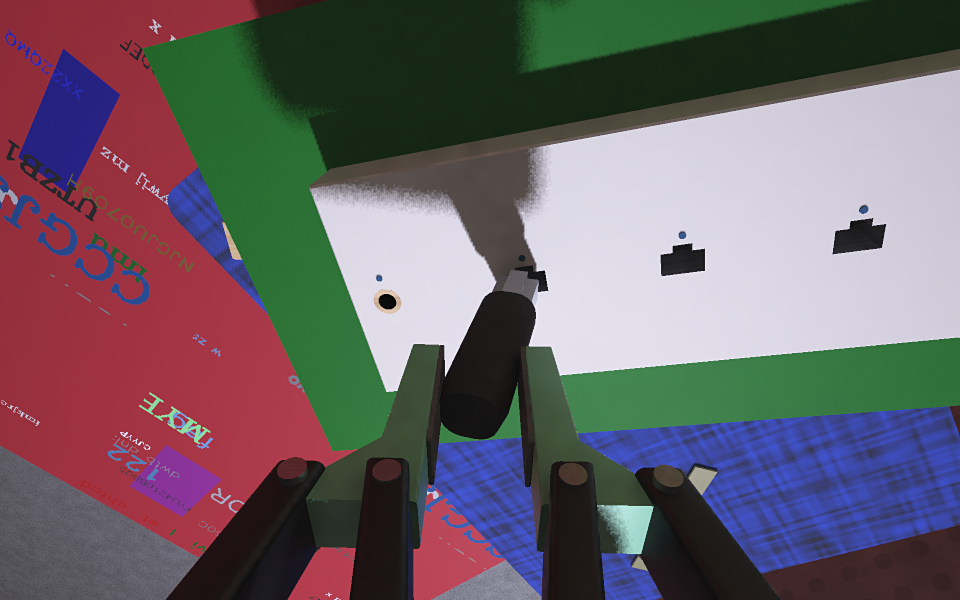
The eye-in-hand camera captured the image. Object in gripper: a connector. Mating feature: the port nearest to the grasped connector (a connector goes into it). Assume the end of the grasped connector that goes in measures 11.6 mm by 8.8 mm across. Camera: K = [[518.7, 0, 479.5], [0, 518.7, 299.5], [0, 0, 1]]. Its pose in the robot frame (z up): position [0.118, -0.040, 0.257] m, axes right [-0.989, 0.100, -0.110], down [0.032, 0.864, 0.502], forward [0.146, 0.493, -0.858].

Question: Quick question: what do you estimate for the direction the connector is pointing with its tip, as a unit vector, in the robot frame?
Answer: [-0.14, -0.01, -0.99]

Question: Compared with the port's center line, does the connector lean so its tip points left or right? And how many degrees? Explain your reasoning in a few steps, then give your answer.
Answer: Tip at [518, 286]
50 mm back along its center line: [475, 399]
If it were straight, that would be at [507, 398]
The difference has a component of 32.8 px left
At about 4.64 px/mm, that's 32.8 / 4.64 = 7.1 mm
Its tail end leans asin(7.1 / 50) = 8° that way, so its tip points right
Answer: right, 8°

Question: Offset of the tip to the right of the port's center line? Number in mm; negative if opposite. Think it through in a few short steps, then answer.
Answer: Tip at [518, 286], port at [526, 283]
Gap along the axis ≈ 2.6 mm
Pushed straight in, it lands at [519, 282]
Its miss has a component of 7.7 px left
Scale that way ≈ 3.34 px/mm
Offset = 7.7 / 3.34 = 2.3 mm
Answer: -2.3

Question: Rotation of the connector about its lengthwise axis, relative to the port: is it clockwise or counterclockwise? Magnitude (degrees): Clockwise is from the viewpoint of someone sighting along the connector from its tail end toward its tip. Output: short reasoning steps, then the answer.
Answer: Across its tip, its midline runs from [499, 284] to [538, 289]
Matched to the port, that would run from [499, 287] to [537, 285]
So it's rolled about 13° clockwise
Answer: clockwise, 13°

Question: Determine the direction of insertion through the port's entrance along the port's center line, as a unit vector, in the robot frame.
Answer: [0.00, 0.00, -1.00]

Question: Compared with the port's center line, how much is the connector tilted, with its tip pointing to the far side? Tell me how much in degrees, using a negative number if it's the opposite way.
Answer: -2

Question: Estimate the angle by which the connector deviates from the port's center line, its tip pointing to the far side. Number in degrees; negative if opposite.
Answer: -2

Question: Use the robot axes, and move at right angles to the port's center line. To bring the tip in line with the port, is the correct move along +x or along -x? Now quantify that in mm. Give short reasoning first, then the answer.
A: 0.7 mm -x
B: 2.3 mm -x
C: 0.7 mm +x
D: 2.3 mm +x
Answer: Move right ≈ 2.3 mm, along [-0.99, 0.13, 0.00]
Move to the far side ≈ 0.0 mm, along [0.13, 0.99, 0.00]
x: 2.3 × -0.99 + 0.0 × 0.13 = -2.3 mm
Answer: B

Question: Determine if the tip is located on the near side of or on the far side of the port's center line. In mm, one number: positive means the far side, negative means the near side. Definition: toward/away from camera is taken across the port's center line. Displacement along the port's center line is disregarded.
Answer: 0.0

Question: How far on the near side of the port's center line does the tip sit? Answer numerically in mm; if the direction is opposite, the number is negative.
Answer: 0.0

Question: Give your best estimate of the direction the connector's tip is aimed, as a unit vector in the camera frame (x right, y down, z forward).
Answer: [0.25, -0.51, 0.82]

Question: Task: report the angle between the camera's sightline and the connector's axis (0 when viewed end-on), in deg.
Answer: 31°

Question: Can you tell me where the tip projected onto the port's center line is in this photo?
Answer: [526, 287]
